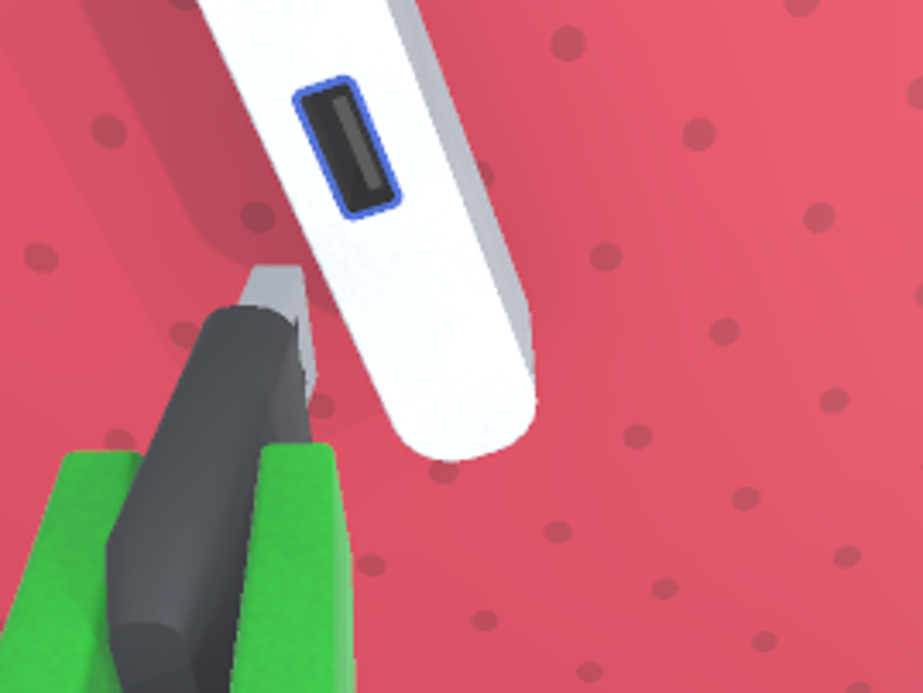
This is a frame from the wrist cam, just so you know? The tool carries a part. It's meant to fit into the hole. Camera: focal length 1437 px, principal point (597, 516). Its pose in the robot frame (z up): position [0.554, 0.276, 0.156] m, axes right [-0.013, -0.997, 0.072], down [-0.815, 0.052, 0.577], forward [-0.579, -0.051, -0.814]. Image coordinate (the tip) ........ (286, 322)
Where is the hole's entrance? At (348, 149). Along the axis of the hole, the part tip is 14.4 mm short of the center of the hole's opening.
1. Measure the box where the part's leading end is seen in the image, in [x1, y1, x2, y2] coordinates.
[252, 264, 317, 377]
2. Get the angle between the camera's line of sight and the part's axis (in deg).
33°
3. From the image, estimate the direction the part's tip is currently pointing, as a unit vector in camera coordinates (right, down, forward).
[0.01, -0.62, 0.79]
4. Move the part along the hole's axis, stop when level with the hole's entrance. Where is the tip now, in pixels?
(301, 255)
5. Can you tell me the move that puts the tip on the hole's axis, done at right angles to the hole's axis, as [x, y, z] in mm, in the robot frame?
[10.9, -6.0, 0.0]
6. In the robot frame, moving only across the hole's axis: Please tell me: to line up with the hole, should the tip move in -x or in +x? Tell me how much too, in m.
+x, 0.0109 m
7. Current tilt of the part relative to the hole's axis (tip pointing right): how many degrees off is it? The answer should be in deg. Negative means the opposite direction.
4
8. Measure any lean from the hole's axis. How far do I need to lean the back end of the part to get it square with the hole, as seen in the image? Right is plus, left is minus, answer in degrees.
4°
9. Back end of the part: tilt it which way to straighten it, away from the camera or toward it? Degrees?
Toward the camera, 4°
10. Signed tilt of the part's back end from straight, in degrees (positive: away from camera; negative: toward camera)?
+4°
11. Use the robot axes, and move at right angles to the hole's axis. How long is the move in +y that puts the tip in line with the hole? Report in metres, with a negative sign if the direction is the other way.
-0.0060
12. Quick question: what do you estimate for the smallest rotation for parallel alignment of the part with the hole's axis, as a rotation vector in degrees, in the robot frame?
[5, 3, 0]
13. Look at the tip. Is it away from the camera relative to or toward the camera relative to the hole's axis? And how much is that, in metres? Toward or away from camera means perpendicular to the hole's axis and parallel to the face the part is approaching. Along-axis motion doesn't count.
Away, 0.0122 m
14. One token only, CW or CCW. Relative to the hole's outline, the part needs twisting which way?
CCW
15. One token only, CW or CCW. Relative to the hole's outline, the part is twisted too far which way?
CW
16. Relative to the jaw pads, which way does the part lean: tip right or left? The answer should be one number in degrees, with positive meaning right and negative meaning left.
5
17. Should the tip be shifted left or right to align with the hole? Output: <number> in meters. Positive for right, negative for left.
0.0024
